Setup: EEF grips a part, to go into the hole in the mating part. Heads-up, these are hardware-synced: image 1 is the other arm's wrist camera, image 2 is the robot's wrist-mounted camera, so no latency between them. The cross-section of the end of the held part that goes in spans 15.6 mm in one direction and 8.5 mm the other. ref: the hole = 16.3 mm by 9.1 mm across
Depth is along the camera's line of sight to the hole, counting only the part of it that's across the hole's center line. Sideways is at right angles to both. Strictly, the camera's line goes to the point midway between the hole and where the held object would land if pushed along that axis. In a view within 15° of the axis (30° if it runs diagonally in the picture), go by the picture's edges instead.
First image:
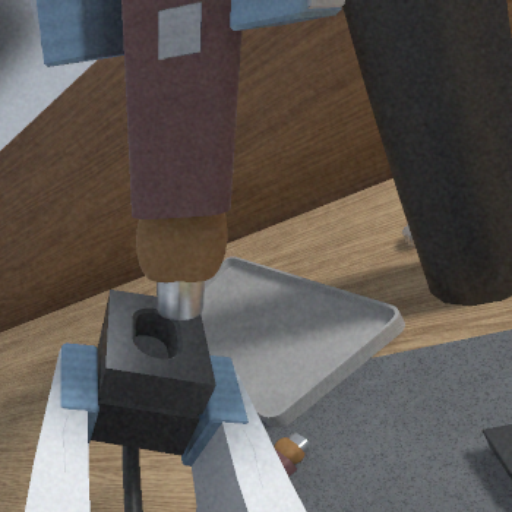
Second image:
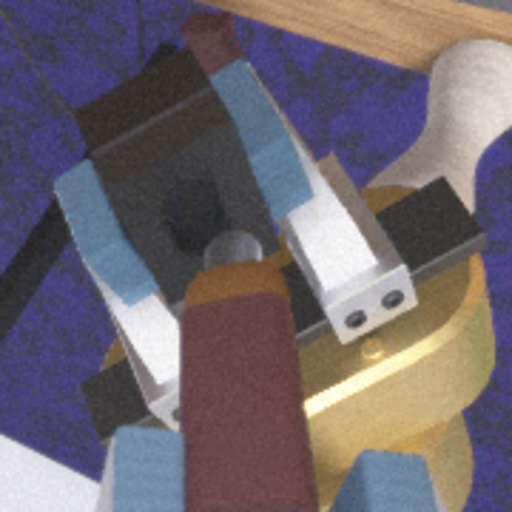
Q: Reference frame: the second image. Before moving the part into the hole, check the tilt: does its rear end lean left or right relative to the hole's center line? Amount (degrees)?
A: 14° left
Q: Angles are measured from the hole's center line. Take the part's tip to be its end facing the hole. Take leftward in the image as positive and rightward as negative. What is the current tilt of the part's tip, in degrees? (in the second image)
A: -14°
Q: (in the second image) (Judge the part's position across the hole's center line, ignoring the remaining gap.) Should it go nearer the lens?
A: Yes
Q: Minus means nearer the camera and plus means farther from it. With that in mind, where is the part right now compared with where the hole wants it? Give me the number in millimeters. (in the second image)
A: +3.3 mm
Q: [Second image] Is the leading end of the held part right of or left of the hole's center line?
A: right
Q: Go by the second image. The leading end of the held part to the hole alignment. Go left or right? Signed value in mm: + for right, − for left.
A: -1.9
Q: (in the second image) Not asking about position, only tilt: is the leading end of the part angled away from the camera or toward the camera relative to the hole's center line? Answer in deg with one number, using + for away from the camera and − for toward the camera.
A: 8
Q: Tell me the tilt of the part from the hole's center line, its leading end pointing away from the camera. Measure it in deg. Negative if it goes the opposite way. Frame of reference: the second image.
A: 8
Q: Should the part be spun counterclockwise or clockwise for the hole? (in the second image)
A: Counterclockwise
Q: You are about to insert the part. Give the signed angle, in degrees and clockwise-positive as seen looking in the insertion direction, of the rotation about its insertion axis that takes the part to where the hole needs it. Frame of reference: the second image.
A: -9°
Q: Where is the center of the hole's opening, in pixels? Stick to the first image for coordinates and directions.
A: (156, 331)
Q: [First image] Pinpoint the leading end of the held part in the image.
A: (180, 302)
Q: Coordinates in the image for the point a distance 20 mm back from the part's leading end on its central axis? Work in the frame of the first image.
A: (181, 198)
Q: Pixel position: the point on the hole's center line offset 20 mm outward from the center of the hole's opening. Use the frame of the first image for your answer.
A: (183, 248)
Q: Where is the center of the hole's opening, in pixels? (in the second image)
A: (198, 221)
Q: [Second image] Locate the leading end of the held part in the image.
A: (236, 270)
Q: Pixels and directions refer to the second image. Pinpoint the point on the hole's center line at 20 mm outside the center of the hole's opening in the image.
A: (240, 303)
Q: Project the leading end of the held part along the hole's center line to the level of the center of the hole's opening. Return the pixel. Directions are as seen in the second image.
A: (216, 229)
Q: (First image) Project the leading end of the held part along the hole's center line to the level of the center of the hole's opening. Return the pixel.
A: (167, 342)
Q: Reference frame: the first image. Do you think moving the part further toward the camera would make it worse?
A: Yes
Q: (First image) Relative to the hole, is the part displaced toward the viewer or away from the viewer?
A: Toward the viewer
